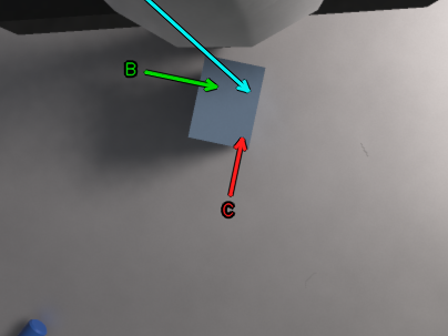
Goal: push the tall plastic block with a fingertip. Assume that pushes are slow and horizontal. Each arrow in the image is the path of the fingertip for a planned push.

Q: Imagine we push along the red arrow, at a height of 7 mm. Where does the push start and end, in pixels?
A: From [230, 194] to [242, 139]

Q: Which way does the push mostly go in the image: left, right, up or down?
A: up

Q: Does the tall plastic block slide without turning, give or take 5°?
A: No
